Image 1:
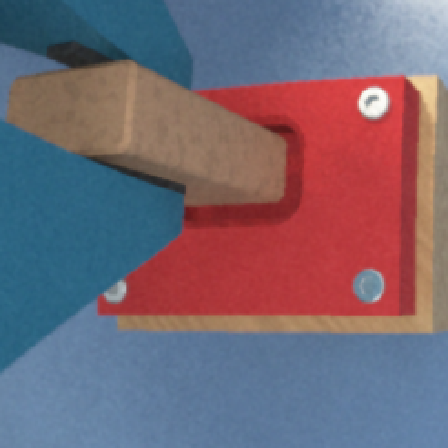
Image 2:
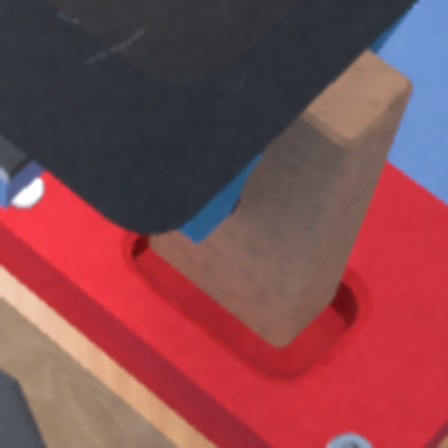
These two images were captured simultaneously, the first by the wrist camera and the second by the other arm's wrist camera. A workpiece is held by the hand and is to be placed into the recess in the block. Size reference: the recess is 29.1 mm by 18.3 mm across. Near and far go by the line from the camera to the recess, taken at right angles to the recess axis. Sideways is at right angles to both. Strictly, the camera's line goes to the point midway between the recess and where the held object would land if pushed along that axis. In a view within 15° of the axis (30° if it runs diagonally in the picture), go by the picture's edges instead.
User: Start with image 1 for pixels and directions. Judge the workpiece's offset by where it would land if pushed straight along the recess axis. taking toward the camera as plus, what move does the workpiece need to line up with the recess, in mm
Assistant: -0.9 mm
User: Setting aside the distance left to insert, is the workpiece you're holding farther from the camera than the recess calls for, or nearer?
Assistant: Nearer
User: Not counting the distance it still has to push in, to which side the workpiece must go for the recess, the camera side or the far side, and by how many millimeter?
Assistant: To the far side, 0.9 mm.
